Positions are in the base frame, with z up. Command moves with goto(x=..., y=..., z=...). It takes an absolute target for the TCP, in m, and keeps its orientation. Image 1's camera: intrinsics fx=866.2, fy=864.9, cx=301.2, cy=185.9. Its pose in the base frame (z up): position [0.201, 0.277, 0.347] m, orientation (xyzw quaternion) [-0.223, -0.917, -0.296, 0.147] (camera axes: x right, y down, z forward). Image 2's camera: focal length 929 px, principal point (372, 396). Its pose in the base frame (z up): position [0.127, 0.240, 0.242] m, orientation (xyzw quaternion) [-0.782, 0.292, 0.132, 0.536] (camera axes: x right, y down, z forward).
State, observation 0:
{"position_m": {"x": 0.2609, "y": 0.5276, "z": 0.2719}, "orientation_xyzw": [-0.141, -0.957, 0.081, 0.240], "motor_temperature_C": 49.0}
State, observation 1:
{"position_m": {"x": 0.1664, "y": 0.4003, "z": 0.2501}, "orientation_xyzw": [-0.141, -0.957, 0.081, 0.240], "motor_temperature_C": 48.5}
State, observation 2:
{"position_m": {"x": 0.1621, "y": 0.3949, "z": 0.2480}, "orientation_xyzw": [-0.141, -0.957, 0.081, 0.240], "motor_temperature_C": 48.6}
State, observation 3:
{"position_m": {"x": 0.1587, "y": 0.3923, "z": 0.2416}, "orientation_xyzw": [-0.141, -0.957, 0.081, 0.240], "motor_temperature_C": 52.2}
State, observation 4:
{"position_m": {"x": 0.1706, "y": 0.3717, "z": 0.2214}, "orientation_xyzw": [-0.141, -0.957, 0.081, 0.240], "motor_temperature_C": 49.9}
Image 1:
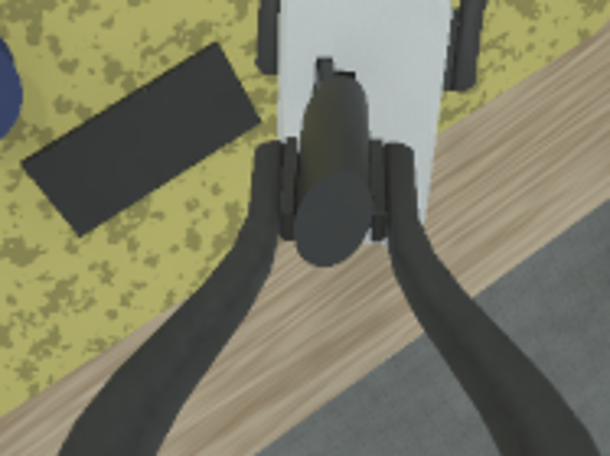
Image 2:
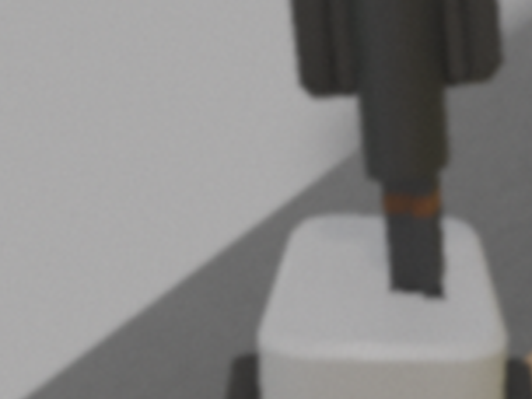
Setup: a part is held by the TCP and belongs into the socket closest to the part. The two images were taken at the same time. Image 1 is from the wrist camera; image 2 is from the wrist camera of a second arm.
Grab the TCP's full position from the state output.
{"x": 0.1706, "y": 0.3717, "z": 0.2214}

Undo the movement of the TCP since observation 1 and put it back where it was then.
goto(x=0.1664, y=0.4003, z=0.2501)

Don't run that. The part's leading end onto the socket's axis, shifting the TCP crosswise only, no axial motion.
goto(x=0.1706, y=0.3717, z=0.2214)
